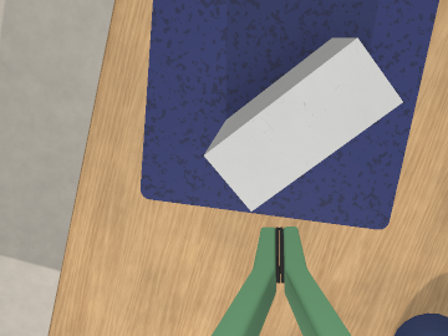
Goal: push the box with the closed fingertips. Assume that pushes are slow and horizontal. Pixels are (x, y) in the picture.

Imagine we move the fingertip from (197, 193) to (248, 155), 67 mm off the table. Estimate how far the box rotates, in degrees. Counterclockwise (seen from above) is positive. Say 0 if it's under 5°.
0
